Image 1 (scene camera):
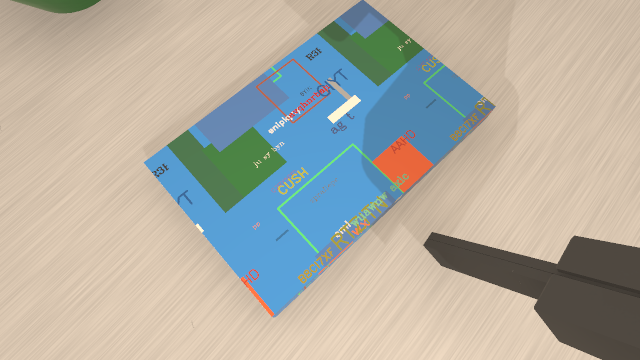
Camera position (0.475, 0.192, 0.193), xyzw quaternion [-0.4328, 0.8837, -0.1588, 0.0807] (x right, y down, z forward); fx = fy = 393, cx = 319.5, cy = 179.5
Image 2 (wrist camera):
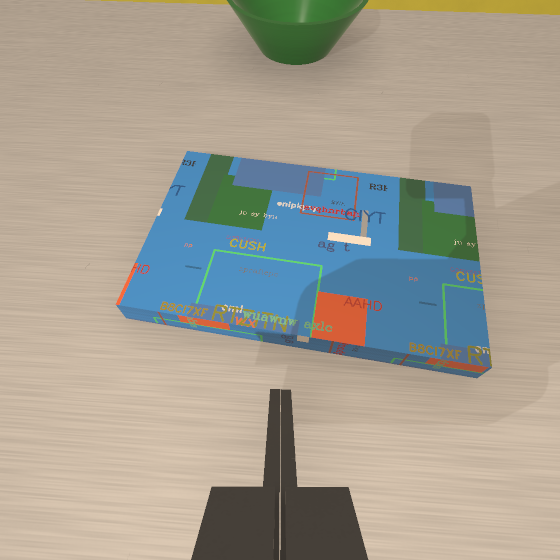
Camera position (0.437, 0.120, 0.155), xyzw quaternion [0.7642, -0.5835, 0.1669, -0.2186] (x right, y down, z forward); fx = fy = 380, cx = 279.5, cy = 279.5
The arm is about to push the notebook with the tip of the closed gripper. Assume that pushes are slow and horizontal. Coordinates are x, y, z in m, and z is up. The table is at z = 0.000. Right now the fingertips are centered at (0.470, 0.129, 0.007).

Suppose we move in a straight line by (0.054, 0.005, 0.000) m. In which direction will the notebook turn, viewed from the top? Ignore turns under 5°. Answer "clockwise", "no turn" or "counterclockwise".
no turn
